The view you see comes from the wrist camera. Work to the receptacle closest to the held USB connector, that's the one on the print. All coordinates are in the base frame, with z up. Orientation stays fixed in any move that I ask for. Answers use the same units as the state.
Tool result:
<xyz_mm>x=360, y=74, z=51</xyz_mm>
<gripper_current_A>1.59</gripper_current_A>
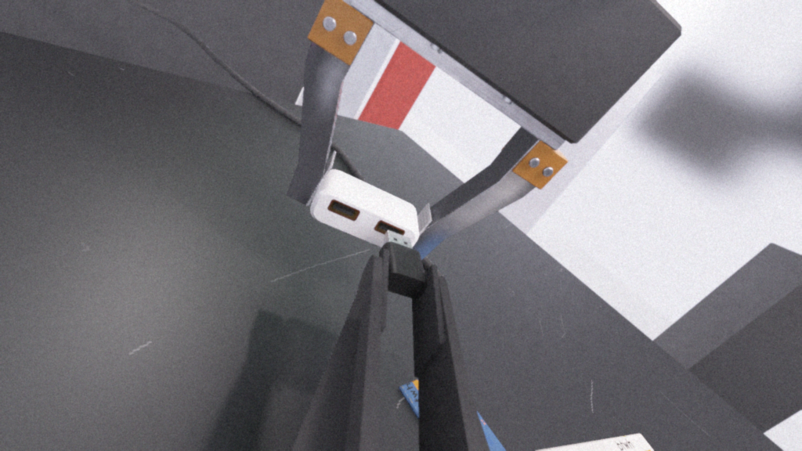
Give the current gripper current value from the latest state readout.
1.59 A
